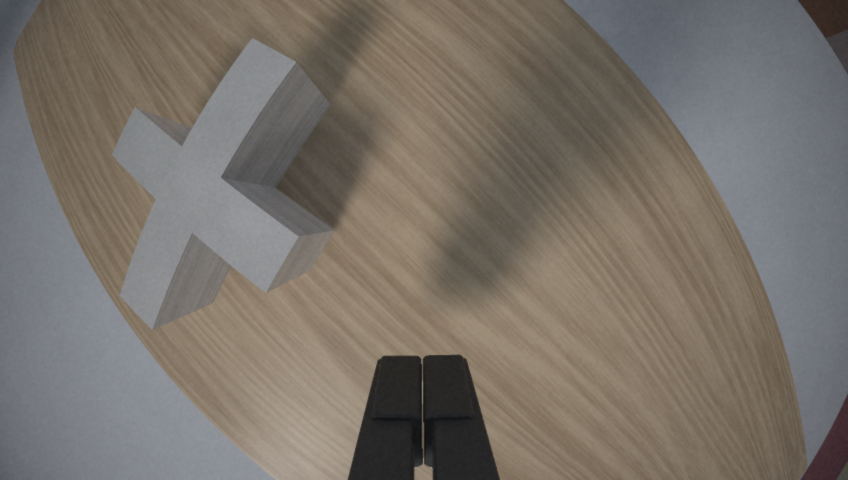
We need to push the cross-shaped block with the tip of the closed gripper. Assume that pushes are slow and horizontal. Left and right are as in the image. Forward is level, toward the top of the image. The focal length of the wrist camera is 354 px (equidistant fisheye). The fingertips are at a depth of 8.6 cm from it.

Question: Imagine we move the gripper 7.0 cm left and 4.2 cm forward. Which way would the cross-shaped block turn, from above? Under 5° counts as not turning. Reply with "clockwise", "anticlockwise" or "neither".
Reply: clockwise

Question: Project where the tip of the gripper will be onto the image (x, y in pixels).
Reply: (174, 219)

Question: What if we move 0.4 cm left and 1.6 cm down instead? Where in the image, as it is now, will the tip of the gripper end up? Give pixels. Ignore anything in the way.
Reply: (409, 356)

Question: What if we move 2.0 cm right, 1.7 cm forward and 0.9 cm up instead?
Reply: (512, 330)
